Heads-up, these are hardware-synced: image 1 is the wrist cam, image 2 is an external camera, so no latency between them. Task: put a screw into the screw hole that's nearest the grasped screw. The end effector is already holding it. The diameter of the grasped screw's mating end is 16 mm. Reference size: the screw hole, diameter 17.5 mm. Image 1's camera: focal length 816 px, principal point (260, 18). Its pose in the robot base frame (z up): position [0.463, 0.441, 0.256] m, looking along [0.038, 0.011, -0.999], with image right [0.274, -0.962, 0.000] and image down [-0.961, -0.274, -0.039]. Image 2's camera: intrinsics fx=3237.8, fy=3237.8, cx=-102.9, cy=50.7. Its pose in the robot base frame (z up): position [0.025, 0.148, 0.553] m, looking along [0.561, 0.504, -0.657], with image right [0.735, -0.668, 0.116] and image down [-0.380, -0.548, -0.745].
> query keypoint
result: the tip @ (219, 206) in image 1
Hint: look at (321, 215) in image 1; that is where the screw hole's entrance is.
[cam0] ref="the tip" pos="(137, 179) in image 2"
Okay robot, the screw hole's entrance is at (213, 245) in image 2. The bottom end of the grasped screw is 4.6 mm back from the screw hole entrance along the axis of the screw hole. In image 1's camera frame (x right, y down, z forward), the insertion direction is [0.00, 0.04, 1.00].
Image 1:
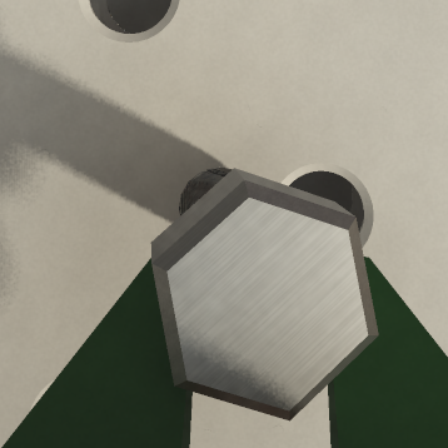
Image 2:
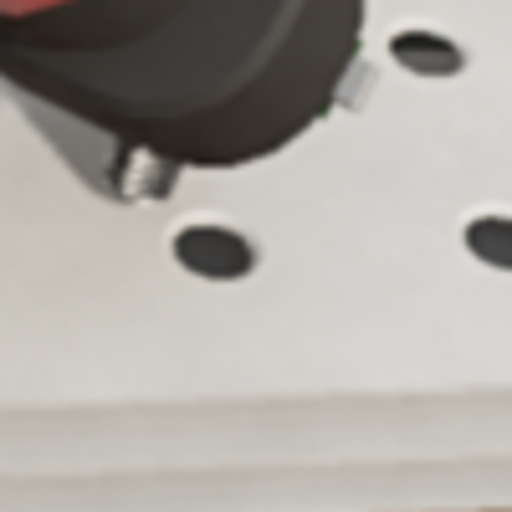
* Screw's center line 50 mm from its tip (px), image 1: (251, 269)
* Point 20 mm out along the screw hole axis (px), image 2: (231, 176)
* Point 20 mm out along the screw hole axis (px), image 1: (330, 238)
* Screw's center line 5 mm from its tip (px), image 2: (144, 163)
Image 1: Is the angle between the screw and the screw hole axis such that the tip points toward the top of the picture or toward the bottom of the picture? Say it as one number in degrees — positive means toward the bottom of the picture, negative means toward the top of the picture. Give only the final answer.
+1
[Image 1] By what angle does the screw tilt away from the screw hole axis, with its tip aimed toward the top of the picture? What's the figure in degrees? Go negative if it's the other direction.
-1
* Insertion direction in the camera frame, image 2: [-0.12, 0.75, 0.66]
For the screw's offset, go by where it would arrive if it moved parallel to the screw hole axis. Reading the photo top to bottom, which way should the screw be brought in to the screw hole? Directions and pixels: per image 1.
Toward the bottom
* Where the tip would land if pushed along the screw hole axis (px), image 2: (133, 195)
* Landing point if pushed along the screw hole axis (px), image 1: (220, 202)
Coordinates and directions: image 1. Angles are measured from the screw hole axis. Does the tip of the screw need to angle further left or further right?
Further right
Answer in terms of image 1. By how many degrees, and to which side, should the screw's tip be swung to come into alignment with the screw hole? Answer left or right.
8 degrees, right
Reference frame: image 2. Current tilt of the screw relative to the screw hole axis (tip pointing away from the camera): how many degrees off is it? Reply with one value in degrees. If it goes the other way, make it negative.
+2
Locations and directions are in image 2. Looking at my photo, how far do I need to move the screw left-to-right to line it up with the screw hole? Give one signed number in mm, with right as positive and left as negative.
+18.5 mm
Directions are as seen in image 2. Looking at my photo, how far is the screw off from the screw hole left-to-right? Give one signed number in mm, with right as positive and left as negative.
-18.5 mm
